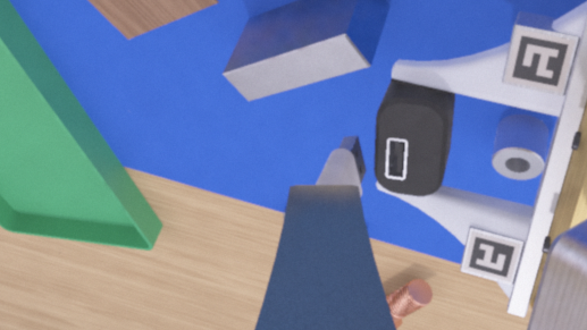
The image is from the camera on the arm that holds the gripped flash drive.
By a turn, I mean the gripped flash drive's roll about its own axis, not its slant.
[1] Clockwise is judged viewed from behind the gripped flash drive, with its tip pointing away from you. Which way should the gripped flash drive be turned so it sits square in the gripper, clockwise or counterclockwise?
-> clockwise
